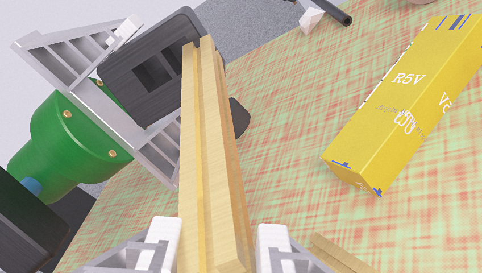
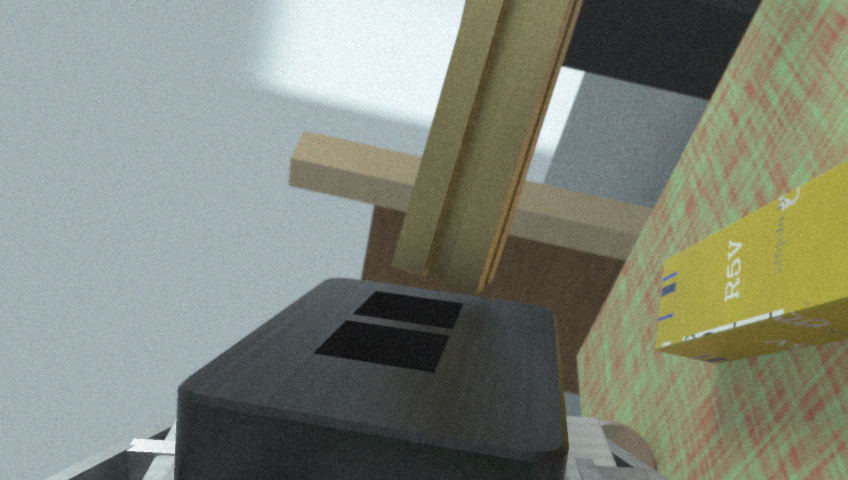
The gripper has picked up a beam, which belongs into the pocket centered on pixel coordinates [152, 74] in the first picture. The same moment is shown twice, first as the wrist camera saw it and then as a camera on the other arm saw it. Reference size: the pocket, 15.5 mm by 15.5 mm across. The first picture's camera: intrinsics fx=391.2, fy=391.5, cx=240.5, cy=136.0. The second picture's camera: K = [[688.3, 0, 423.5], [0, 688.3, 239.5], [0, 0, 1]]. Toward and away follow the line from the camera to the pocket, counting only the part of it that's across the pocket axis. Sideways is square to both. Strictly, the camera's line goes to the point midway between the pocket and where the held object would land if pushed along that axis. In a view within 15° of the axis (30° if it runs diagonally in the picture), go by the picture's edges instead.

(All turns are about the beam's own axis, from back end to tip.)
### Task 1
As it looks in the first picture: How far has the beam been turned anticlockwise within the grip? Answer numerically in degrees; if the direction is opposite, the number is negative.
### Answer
27

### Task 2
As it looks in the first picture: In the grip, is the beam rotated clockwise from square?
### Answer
No
